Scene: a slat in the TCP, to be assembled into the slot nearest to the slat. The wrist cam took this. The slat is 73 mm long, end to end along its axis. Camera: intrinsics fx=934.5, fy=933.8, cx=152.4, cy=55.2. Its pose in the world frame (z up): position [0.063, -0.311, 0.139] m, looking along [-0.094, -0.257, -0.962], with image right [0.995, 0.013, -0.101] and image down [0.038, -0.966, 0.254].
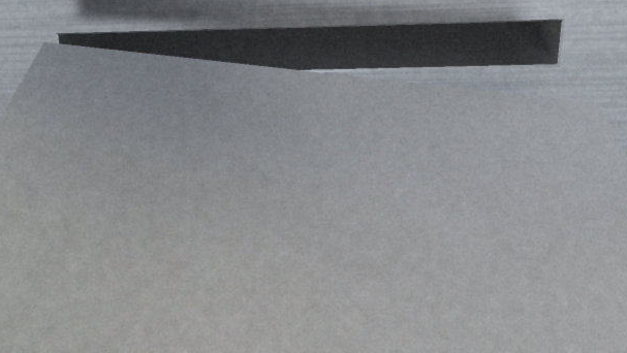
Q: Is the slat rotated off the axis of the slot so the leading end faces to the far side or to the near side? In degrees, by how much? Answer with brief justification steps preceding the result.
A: If it were straight, the slat would be seen about 24° from end-on
It's seen about 29° from end-on
Its rear end leans 29 - 24 = 5° to the far side, so its leading end points to the near side
Answer: Near side, 5 degrees
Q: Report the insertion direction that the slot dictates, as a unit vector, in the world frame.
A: [-0.01, 0.12, -0.99]
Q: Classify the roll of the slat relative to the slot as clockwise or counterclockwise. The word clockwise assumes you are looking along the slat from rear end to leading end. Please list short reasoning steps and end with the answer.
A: Across its leading end, its midline runs from (44, 60) to (591, 121)
Matched to the slot, that would run from (46, 88) to (598, 92)
So it's rolled about 7° clockwise
Answer: Clockwise
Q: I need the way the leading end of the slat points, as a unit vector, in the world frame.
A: [0.05, 0.21, -0.98]
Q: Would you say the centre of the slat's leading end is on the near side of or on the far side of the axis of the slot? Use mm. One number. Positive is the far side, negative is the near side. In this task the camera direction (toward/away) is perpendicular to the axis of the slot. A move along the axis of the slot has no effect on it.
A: -0.1
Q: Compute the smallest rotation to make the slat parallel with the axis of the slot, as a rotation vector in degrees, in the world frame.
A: [-5, 3, 0]
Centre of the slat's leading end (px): (309, 90)
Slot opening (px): (302, 49)
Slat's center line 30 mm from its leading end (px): (307, 277)
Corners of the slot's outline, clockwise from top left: (57, 35), (562, 21), (558, 65), (62, 76)
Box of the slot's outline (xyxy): [57, 21, 562, 76]
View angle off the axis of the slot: 22 degrees
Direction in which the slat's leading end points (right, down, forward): [0.15, -0.45, 0.88]
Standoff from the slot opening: 11.8 mm
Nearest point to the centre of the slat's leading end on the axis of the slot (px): (308, 90)
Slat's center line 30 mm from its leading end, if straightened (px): (333, 248)
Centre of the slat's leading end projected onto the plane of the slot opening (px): (302, 49)
